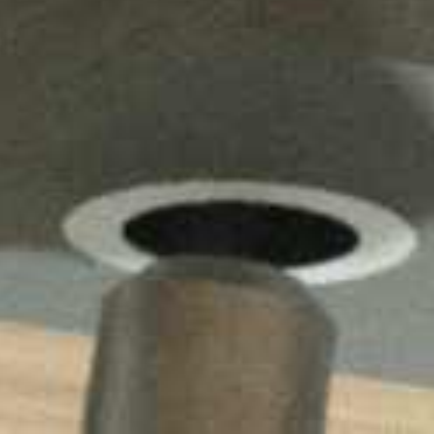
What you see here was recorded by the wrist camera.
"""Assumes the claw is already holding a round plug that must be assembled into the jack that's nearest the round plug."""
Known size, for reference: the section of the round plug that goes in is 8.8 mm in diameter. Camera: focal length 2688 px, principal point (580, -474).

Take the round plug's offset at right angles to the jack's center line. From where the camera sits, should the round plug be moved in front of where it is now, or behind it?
behind
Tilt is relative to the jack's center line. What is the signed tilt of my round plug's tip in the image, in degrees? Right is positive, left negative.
3.9°
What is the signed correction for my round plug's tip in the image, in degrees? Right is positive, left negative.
-3.9°
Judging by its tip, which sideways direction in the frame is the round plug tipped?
Right
